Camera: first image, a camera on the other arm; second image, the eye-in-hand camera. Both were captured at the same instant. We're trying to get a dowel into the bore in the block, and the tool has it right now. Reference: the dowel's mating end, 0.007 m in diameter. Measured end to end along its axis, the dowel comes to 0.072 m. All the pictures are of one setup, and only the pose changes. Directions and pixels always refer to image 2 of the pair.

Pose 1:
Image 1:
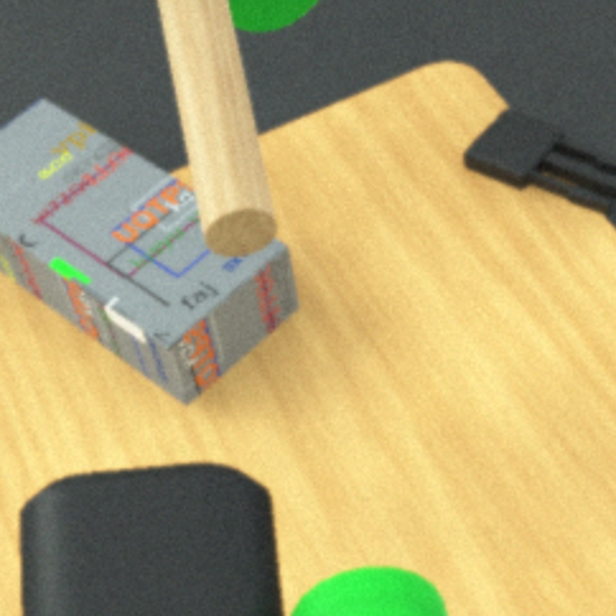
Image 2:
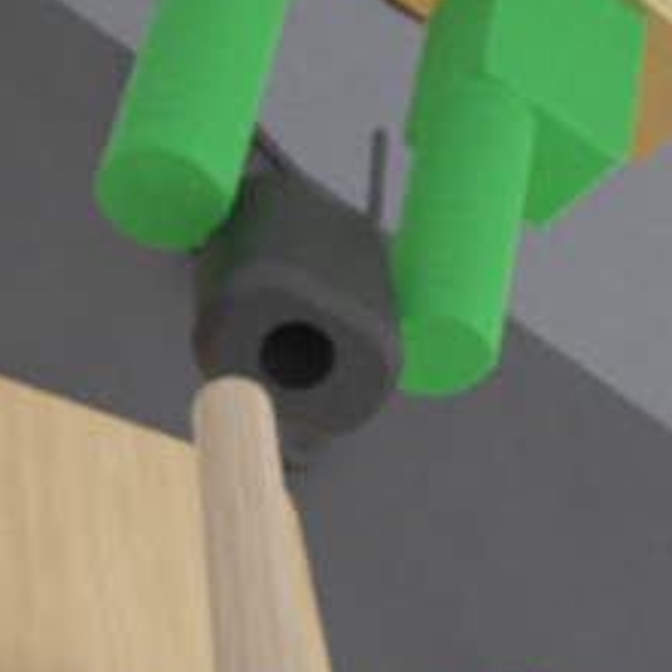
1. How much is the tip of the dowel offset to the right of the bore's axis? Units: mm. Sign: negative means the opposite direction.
-6.4

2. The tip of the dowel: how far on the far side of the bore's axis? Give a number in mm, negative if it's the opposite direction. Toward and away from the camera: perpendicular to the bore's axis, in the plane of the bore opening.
-8.8

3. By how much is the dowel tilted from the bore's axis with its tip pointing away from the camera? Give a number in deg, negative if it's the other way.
-3

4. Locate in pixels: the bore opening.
(296, 356)

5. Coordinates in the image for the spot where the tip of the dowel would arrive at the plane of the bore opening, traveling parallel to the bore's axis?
(232, 279)

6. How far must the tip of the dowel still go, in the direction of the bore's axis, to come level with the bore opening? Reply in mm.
24.5 mm

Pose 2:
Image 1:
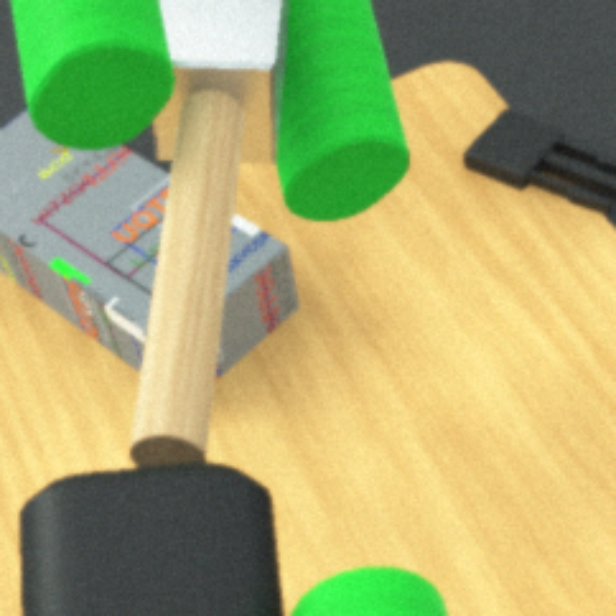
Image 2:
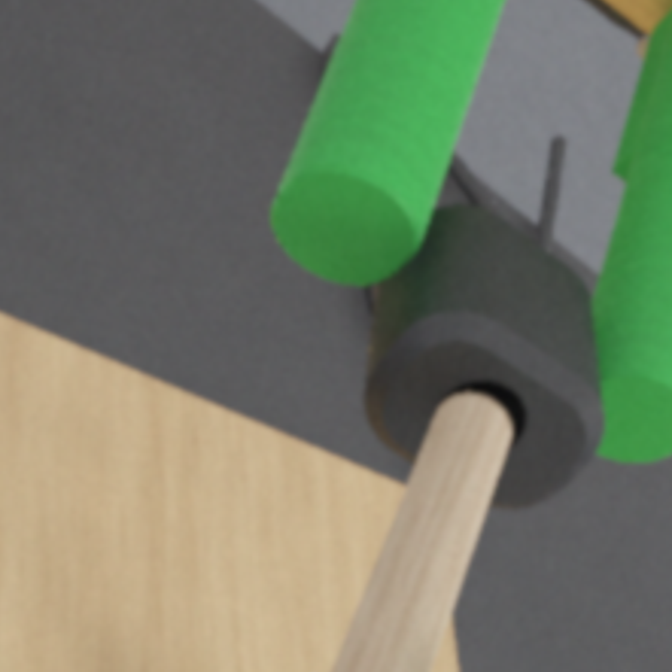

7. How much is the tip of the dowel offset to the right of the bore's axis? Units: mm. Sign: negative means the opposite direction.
-0.9

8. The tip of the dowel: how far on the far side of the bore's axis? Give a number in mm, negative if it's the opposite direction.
-1.3

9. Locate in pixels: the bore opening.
(482, 419)

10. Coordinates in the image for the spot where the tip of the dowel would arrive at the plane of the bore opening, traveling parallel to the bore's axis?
(472, 406)

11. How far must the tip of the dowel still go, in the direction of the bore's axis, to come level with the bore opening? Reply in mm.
3.6 mm

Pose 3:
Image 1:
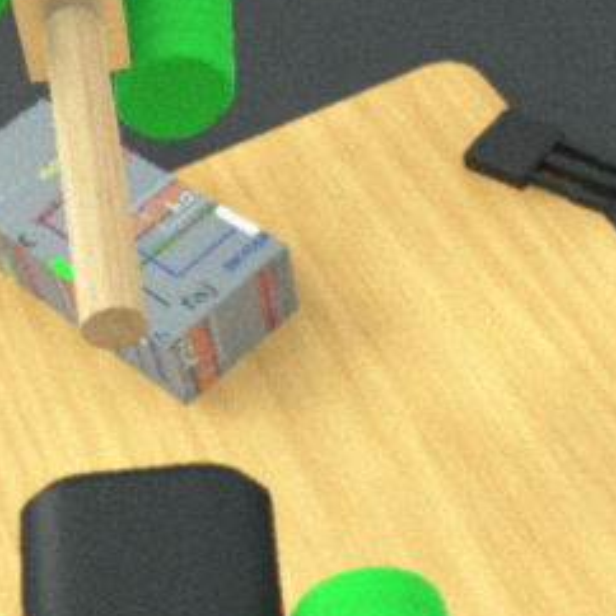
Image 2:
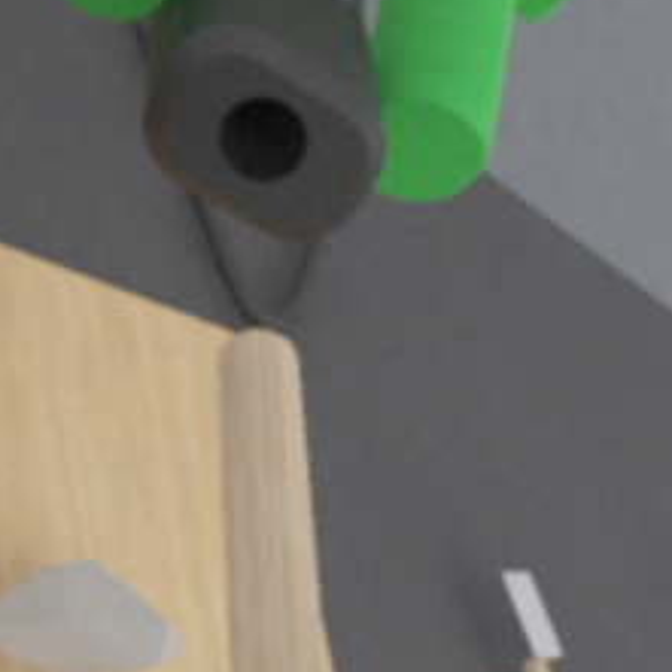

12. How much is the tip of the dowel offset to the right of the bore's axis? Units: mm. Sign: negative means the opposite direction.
-1.5

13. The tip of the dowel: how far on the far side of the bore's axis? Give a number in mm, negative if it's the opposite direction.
8.4

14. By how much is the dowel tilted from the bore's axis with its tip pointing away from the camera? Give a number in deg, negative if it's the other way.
-6

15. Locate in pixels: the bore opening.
(263, 140)

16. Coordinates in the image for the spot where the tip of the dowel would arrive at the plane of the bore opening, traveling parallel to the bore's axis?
(251, 223)

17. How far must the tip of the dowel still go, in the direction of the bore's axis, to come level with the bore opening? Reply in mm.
23.1 mm

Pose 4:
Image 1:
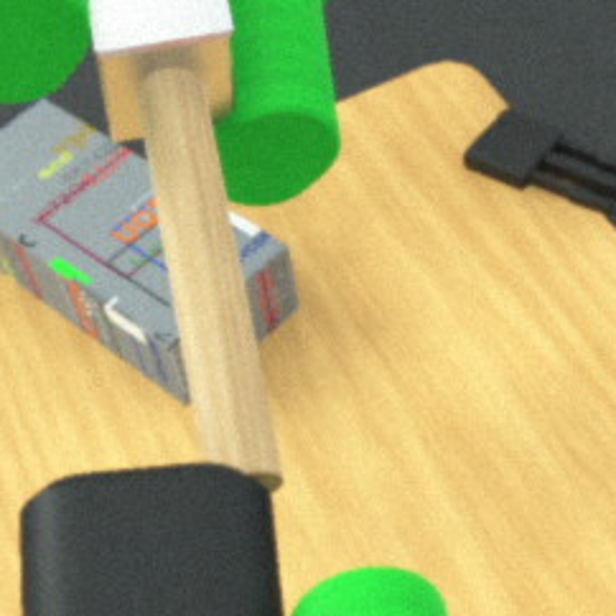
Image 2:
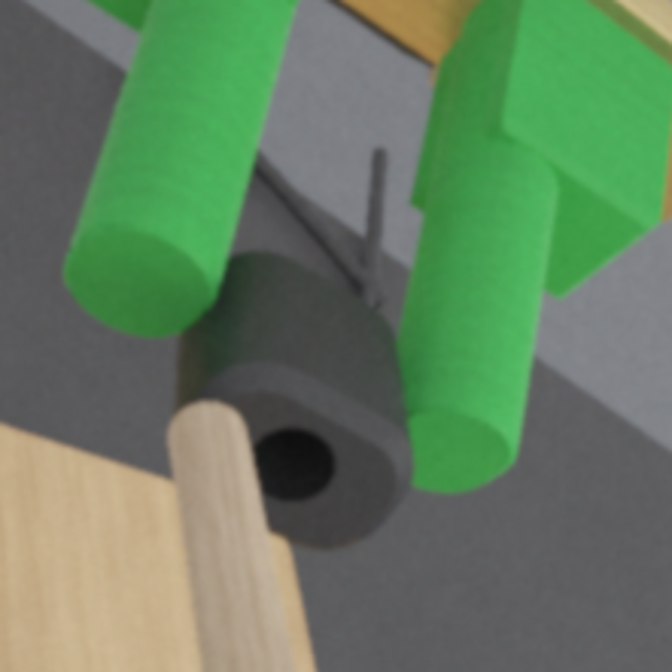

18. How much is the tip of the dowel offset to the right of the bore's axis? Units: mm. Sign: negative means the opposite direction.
-7.7

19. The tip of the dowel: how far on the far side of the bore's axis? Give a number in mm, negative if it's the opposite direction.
-3.5

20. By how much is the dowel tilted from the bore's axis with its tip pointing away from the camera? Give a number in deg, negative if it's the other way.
1

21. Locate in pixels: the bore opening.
(291, 465)

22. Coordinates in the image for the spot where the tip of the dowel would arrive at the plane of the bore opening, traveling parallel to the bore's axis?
(207, 432)

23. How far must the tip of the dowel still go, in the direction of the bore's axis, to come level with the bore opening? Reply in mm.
0.5 mm

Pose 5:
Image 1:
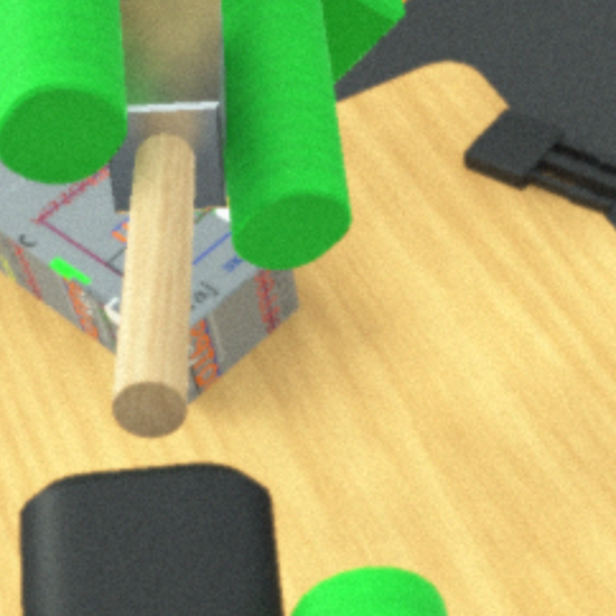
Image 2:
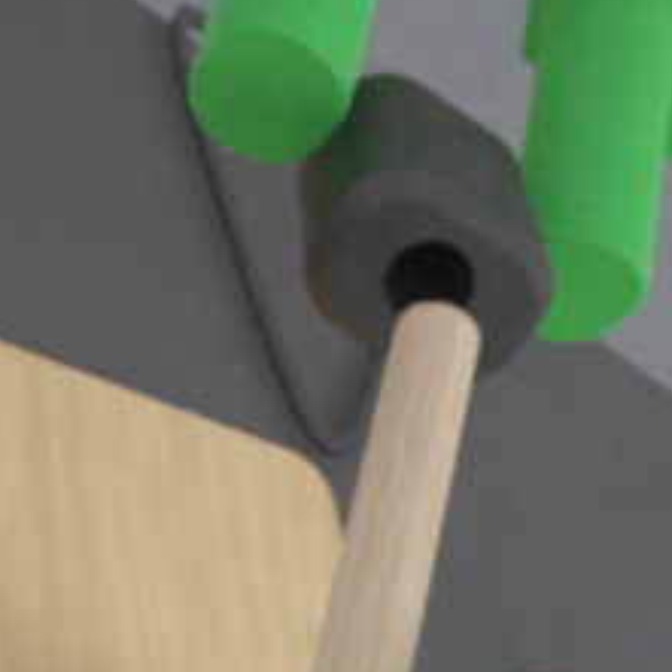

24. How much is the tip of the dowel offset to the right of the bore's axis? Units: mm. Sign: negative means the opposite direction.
-0.1

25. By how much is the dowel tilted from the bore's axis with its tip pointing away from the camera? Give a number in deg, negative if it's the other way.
-12

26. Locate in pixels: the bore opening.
(429, 284)

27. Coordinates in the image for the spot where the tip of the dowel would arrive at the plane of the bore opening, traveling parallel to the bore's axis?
(427, 284)

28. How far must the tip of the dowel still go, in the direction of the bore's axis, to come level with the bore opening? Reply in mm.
8.9 mm
